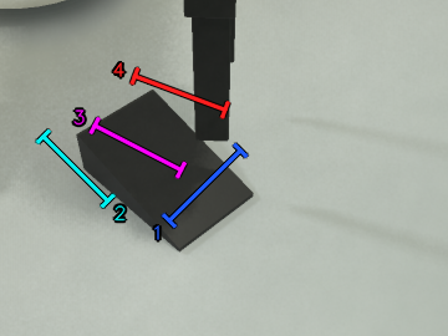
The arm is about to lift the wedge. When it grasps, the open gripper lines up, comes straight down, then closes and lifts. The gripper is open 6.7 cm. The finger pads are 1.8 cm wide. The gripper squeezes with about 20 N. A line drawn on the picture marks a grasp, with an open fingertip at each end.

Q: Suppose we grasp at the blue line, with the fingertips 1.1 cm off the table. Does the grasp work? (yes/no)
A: no
